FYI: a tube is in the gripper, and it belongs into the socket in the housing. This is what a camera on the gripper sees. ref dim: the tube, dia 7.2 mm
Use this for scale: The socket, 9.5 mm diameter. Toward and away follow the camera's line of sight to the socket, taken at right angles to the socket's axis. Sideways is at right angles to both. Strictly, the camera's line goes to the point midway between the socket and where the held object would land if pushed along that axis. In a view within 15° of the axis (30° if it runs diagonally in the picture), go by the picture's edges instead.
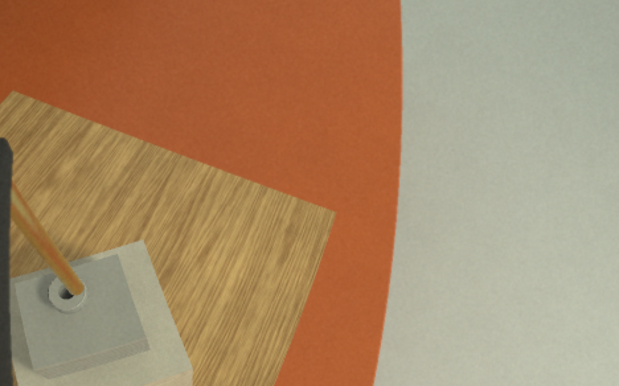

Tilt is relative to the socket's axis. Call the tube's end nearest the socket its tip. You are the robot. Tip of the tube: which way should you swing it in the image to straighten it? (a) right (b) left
b

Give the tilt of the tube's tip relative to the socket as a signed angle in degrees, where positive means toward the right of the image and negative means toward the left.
+3.8°

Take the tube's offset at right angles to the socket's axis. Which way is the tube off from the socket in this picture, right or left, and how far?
Right, 4.8 mm

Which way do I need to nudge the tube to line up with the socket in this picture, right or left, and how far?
Left, 4.8 mm

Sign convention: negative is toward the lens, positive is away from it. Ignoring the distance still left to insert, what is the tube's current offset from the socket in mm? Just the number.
-21.3

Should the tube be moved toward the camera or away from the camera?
away from the camera

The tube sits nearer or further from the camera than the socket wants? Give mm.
Nearer, 21.3 mm.

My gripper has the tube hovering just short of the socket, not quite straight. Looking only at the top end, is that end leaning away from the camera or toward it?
Away from the camera.

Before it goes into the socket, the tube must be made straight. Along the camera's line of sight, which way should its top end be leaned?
Toward the camera
